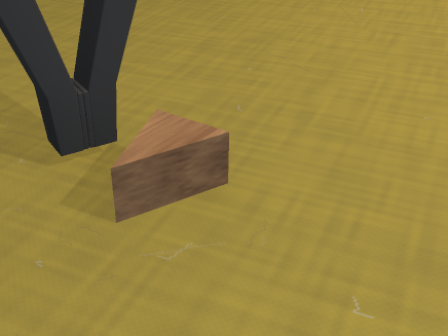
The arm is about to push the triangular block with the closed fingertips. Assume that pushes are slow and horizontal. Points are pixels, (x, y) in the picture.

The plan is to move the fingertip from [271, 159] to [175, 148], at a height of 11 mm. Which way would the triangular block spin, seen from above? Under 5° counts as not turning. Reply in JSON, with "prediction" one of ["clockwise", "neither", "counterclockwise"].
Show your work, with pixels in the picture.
In the picture, it goes mostly left.
The center of mass is at [168, 161].
The push's line passes above the center of mass.
Pushing left, above the center of mass, turns it counterclockwise.
Answer: {"prediction": "counterclockwise"}
